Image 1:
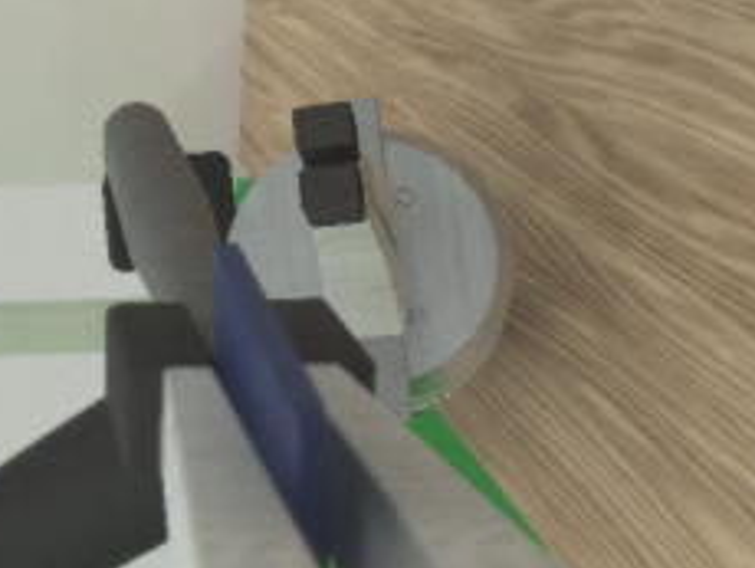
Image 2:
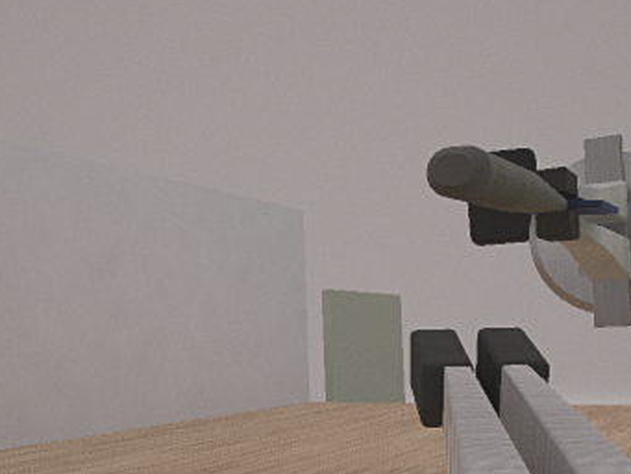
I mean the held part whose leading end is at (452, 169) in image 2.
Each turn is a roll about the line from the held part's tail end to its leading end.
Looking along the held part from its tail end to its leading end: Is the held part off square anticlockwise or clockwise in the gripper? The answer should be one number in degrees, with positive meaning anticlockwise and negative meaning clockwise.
4
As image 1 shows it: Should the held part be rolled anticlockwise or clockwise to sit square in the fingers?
clockwise
